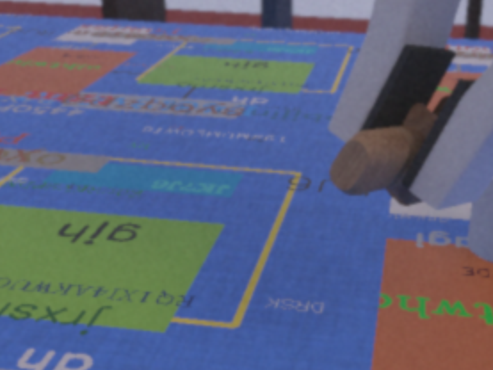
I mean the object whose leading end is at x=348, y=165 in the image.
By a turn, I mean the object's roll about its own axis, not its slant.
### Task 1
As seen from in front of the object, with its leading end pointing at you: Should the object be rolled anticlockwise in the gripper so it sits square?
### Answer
yes
